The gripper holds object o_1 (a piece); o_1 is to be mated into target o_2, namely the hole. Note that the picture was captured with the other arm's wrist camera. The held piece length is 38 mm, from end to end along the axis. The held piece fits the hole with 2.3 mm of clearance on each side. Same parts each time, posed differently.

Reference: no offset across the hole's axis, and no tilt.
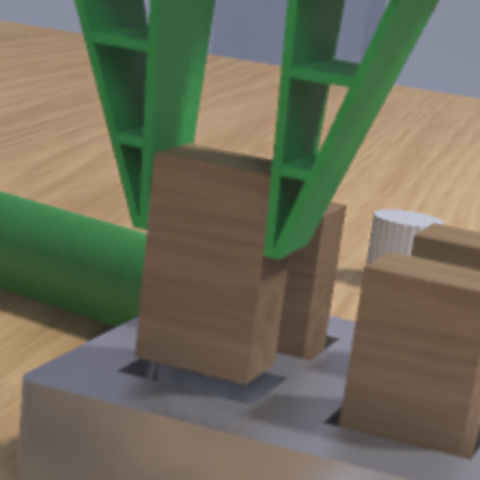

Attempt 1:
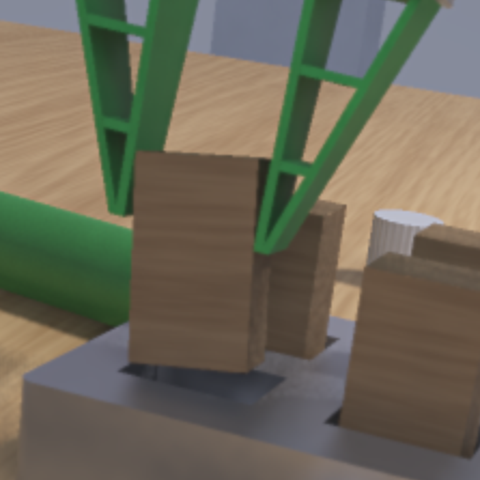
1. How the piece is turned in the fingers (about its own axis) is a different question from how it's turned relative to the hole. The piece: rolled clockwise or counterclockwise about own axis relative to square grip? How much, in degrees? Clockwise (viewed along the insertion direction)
0.7° clockwise
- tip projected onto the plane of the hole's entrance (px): [195, 375]

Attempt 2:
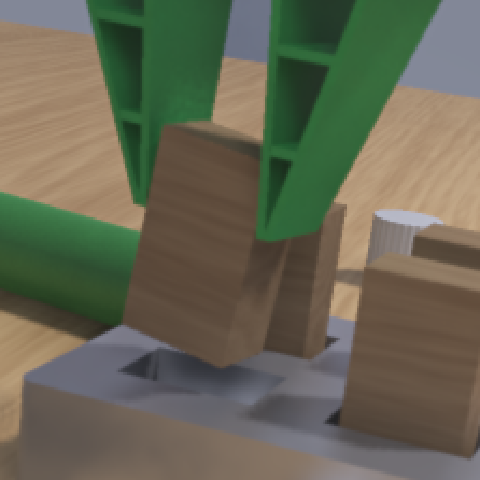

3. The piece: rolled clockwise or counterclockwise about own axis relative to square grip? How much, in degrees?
3.9° counterclockwise
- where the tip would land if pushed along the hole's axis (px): [188, 370]

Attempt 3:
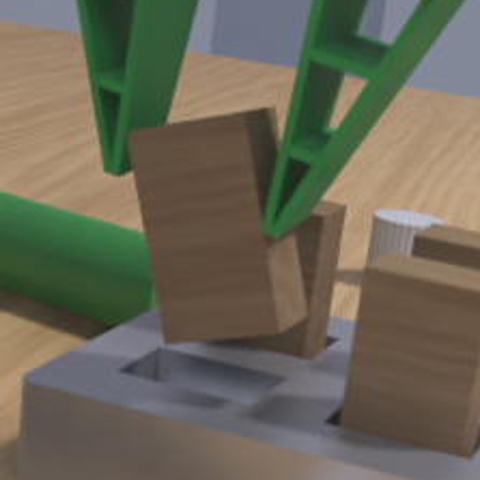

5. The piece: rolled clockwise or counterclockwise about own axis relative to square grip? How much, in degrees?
0.7° clockwise
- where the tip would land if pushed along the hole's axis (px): [229, 388]

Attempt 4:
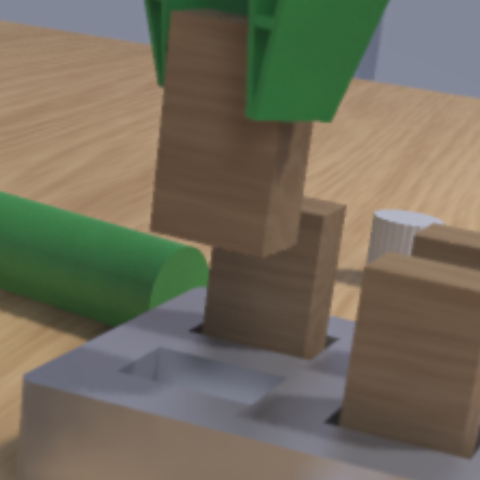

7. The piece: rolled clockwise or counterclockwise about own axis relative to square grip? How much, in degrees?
29.9° counterclockwise
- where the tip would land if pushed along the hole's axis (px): [206, 376]

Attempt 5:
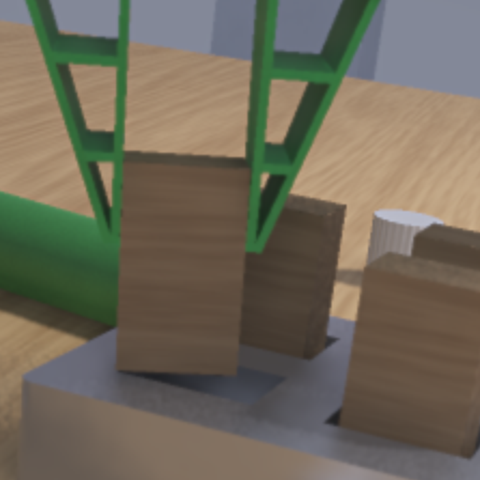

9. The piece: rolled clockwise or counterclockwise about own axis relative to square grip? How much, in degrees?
0.1° counterclockwise
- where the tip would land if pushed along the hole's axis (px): [174, 367]

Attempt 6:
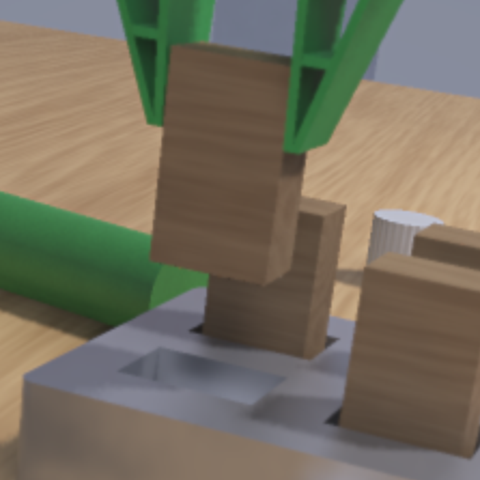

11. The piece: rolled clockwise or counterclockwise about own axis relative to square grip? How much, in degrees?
1.8° counterclockwise
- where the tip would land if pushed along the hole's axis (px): [207, 372]

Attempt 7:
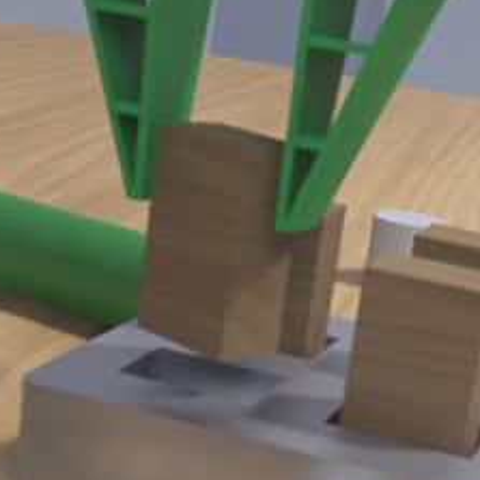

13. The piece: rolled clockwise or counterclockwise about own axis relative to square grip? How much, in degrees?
23.3° clockwise
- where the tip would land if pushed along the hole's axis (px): [202, 374]
